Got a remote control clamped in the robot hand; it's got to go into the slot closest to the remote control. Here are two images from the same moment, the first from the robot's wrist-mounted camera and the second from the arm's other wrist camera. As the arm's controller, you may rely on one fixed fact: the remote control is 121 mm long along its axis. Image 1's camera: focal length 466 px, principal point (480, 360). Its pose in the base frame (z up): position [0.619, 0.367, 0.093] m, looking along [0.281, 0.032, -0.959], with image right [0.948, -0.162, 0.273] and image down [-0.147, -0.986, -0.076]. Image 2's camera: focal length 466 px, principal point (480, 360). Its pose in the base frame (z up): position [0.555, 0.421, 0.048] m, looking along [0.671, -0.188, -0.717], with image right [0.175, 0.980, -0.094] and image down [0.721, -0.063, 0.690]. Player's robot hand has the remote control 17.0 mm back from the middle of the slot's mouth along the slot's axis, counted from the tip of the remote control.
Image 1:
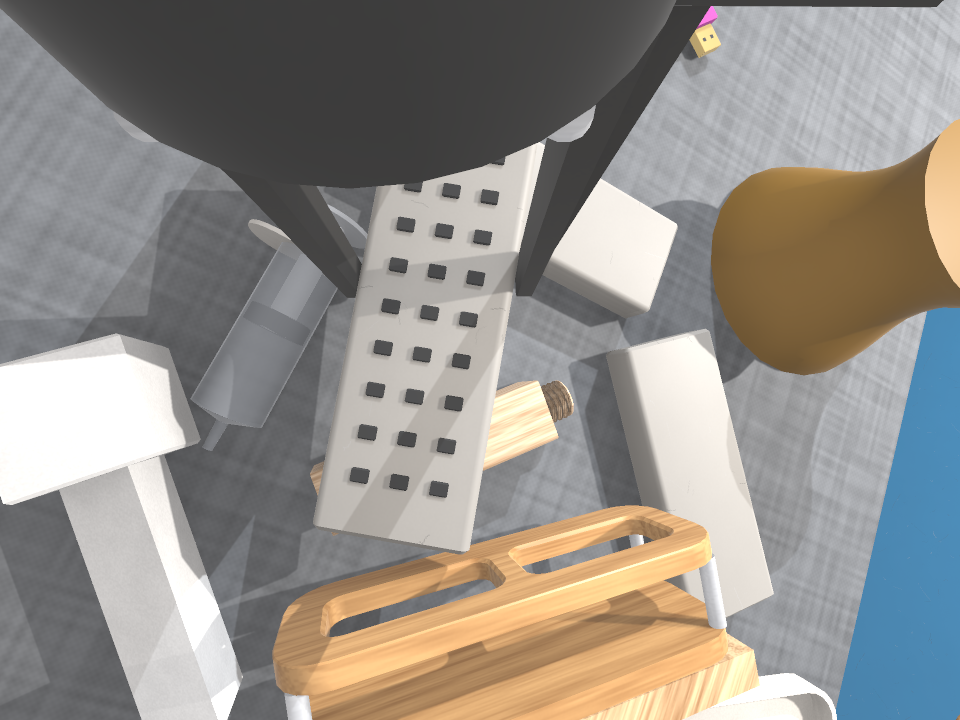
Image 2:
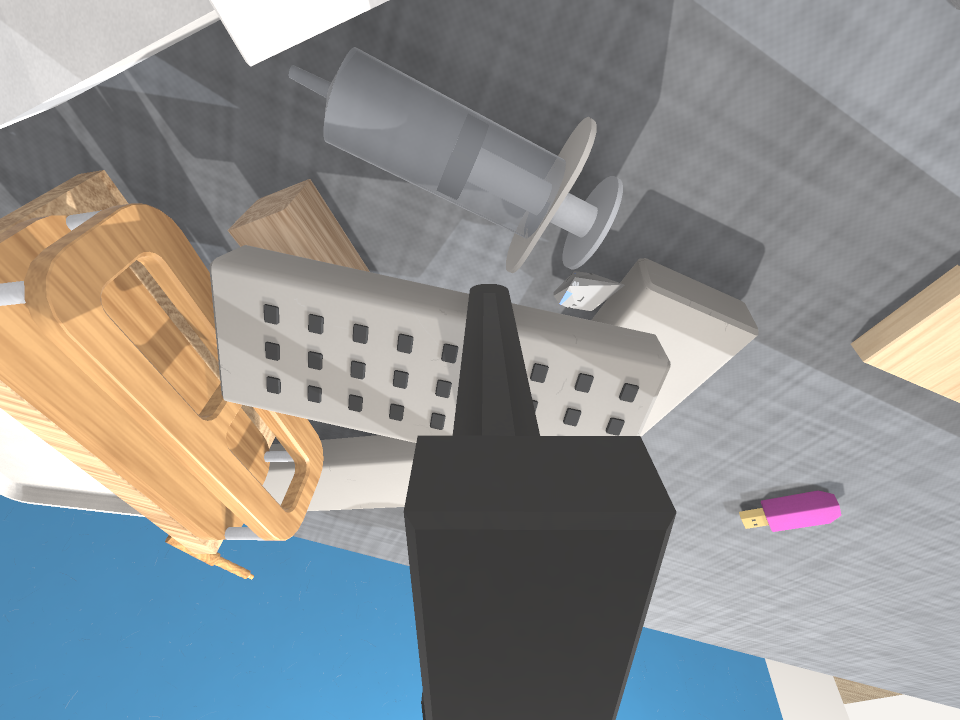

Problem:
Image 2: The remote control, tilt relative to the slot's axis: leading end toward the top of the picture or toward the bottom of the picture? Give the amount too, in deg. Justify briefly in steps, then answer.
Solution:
Leading end at (231, 324)
50 mm back along its center line: (398, 360)
If it were straight, that would be at (393, 310)
The difference has a component of 52.2 px toward the bottom of the picture
At about 3.56 px/mm, that's 52.2 / 3.56 = 14.7 mm
Its rear end leans asin(14.7 / 50) = 17° that way, so its leading end points toward the top of the picture
Final answer: 17° up
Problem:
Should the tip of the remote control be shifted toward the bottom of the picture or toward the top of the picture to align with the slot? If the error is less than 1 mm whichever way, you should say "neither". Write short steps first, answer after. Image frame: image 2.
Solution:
Leading end at (231, 324), slot at (182, 341)
Gap along the axis ≈ 17.0 mm
Pushed straight in, it lands at (181, 328)
Its miss has a component of 13.0 px toward the top of the picture
Scale that way ≈ 3.37 px/mm
Offset = 13.0 / 3.37 = 3.9 mm
Final answer: down
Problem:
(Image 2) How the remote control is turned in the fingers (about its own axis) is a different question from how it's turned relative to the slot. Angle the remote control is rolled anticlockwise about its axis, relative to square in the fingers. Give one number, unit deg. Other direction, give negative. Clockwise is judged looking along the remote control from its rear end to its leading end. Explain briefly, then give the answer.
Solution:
Across its leading end, its midline runs from (226, 255) to (236, 383)
Square in the fingers, that would run from (225, 255) to (237, 383)
So it's rolled about 1° clockwise
Final answer: -1
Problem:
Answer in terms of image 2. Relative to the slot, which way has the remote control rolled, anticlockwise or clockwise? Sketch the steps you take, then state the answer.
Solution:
Across its leading end, its midline runs from (226, 255) to (236, 383)
Matched to the slot, that would run from (213, 264) to (246, 372)
So it's rolled about 16° clockwise
Final answer: clockwise
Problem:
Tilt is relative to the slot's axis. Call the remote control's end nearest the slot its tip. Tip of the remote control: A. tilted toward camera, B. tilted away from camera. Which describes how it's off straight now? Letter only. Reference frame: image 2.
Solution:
A
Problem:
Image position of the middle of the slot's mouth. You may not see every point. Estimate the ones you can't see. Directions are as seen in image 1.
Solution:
(414, 592)
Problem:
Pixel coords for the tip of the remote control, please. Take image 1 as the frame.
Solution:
(394, 533)
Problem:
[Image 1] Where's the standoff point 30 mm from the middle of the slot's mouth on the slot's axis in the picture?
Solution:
(398, 489)
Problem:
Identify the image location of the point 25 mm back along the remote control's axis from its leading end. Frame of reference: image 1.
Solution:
(409, 449)
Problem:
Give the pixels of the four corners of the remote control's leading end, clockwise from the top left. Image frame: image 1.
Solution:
(315, 529), (333, 514), (465, 537), (463, 555)
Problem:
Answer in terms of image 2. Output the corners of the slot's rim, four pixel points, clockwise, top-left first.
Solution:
(96, 297), (152, 248), (243, 372), (209, 424)
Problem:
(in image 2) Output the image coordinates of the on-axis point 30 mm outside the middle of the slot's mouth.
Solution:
(272, 334)
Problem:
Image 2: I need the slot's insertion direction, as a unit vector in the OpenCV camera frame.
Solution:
[-0.98, 0.06, 0.19]
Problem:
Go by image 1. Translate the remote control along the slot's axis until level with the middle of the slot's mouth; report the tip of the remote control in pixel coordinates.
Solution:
(403, 591)
